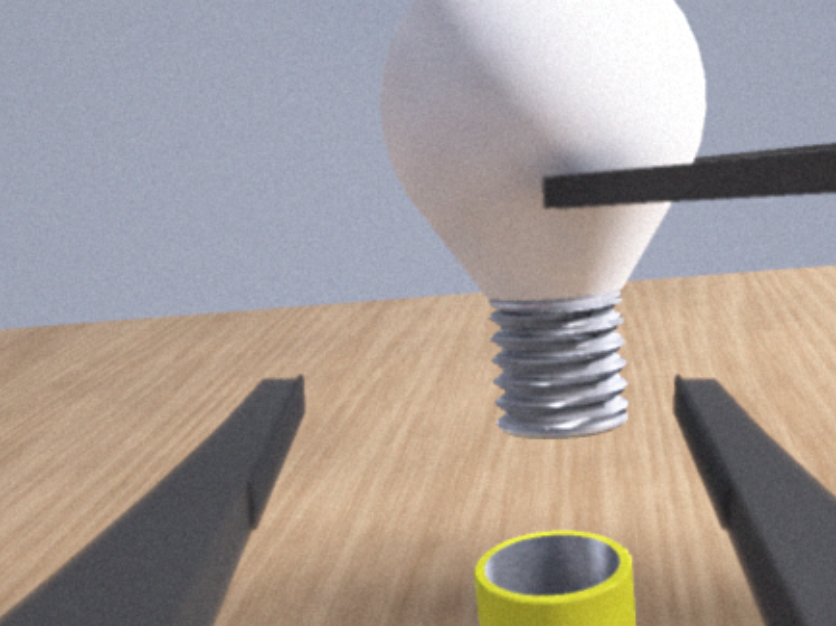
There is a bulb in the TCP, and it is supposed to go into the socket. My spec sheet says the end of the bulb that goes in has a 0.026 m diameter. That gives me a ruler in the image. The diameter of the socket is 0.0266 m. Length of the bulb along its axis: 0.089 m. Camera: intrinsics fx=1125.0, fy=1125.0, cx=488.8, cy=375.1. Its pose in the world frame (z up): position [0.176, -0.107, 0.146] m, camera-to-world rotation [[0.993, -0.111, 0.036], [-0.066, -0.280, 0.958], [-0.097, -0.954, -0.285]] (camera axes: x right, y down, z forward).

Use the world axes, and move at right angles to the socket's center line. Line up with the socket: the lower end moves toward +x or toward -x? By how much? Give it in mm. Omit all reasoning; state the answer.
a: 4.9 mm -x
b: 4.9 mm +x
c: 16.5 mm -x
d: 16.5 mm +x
a
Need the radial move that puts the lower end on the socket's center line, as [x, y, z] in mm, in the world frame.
[-4.9, -4.8, 0.0]
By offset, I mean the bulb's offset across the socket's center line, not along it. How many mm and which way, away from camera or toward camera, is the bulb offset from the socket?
5.2 mm away from the camera.
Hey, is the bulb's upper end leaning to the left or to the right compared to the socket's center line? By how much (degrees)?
right, 1 degree
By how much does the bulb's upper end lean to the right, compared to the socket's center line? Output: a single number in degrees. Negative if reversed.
1
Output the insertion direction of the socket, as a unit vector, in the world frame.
[0.00, 0.00, -1.00]
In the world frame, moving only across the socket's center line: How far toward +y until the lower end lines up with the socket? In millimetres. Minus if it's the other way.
-4.8
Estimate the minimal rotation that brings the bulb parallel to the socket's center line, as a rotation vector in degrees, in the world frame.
[6, -1, 0]
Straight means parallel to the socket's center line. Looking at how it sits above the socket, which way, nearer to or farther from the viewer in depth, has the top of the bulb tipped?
Away from the viewer
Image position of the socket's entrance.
[552, 563]
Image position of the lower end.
[562, 424]
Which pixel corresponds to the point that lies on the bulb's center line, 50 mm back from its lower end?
[545, 162]
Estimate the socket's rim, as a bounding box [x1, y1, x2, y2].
[485, 534, 619, 596]
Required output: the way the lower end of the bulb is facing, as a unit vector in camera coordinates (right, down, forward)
[0.08, 0.98, 0.18]
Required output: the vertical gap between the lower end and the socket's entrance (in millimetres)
26.8 mm
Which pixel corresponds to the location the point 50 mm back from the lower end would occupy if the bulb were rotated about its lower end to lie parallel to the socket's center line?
[541, 164]
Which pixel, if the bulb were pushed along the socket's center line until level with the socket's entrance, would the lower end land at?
[573, 550]
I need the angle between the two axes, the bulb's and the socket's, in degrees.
6 degrees
